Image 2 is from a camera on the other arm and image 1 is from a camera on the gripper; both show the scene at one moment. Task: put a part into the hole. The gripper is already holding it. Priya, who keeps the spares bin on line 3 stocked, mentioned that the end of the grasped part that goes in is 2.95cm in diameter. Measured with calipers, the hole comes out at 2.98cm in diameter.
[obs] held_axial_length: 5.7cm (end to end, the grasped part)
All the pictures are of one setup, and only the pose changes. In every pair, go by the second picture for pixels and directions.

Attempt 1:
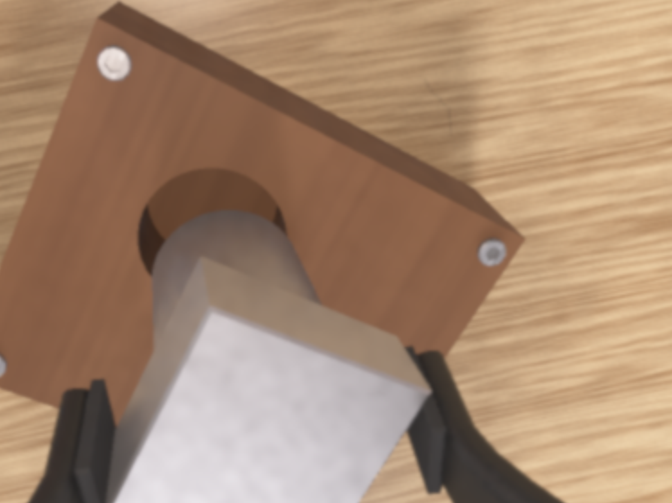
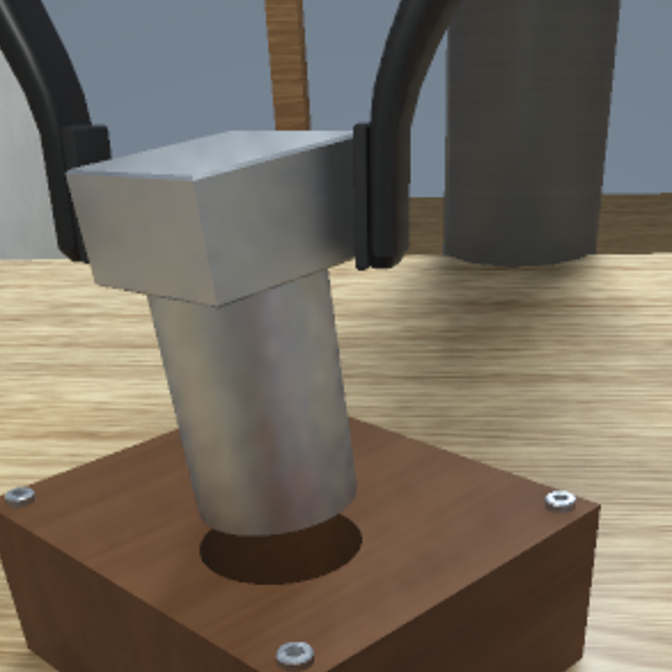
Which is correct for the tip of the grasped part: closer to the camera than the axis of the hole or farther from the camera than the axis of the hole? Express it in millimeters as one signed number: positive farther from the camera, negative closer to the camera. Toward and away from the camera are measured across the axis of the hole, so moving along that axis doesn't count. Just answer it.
7.0
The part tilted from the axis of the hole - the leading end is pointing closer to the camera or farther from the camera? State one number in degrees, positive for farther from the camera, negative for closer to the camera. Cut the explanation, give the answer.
-2
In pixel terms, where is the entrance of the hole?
(280, 542)
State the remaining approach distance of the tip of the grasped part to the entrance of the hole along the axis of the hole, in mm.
5.5 mm

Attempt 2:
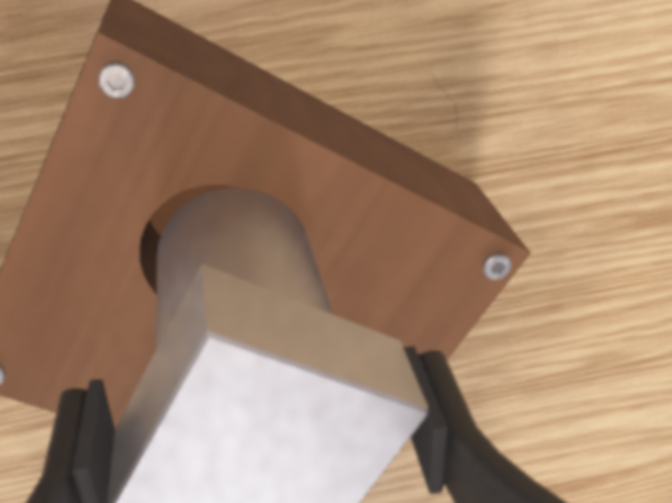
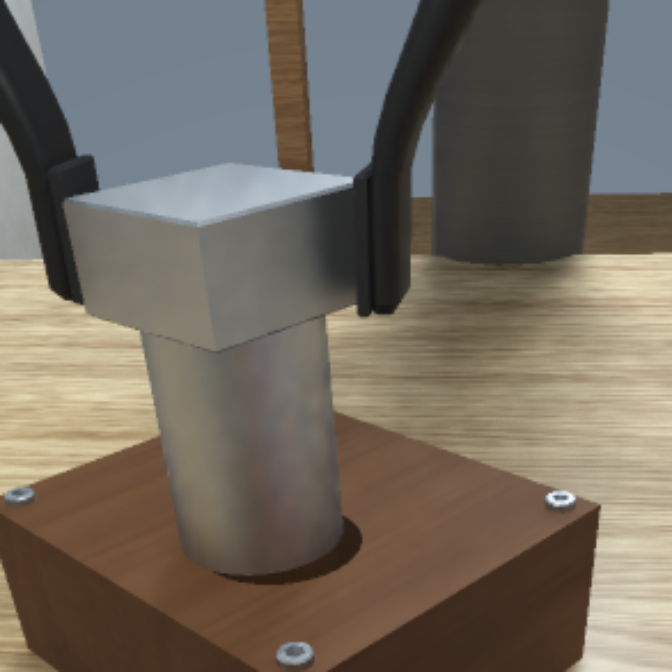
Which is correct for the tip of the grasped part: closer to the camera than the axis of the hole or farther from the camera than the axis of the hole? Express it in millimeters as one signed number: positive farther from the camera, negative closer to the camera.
1.4
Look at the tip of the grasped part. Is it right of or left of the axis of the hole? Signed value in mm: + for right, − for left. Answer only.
-3.2
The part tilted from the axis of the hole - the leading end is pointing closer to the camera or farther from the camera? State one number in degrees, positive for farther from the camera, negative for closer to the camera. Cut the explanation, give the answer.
0
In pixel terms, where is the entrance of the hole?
(280, 542)
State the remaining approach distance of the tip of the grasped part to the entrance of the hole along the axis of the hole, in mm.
1.3 mm

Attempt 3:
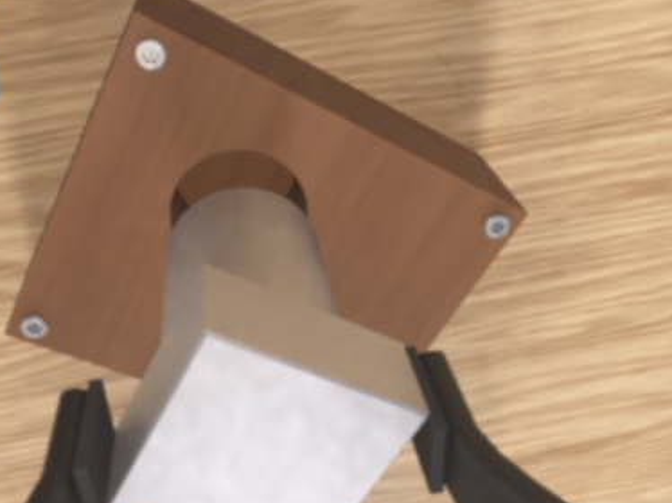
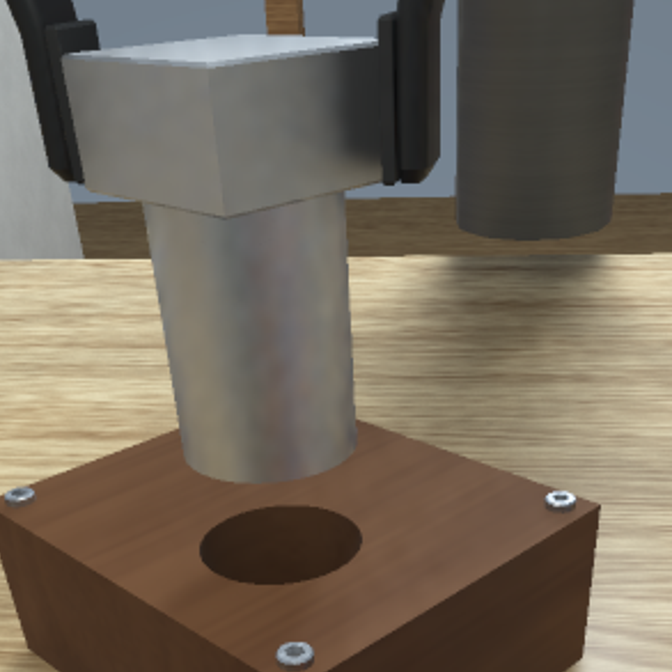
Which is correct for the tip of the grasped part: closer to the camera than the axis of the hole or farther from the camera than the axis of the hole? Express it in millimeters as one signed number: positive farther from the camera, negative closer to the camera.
0.0
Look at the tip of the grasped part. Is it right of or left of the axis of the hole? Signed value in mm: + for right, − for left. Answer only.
0.0
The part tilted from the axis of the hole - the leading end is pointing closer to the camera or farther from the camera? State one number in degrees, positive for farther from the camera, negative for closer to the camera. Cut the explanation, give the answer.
0
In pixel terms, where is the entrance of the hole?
(280, 542)
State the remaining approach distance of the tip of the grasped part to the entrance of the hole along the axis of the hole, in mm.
18.7 mm

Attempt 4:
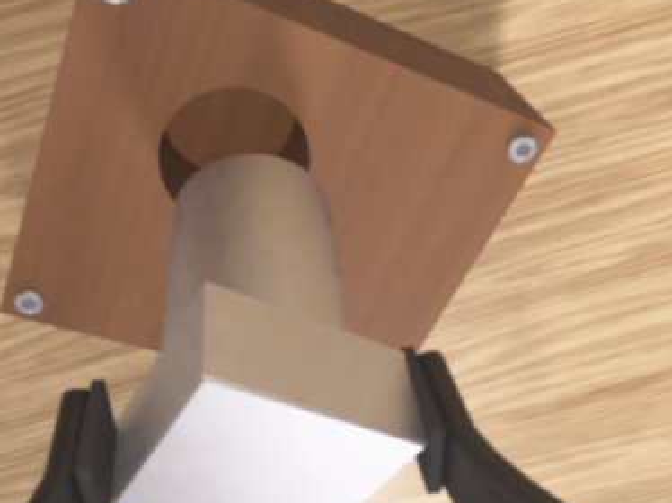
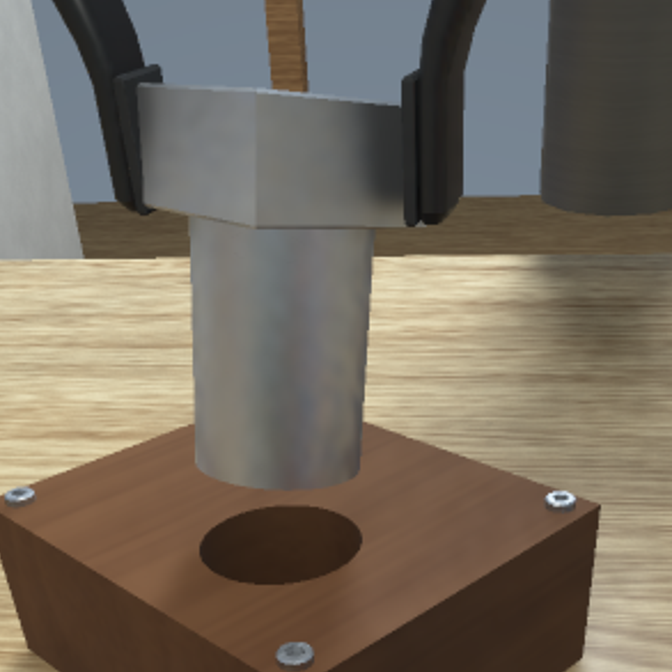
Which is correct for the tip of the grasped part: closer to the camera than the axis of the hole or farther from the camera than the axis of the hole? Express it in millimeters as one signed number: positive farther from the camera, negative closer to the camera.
6.9
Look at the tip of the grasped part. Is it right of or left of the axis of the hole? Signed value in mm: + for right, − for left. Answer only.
1.0
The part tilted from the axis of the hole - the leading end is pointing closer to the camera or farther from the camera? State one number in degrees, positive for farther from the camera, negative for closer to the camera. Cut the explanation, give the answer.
-7
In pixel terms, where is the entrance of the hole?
(280, 542)
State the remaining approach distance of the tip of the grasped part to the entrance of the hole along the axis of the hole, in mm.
12.3 mm
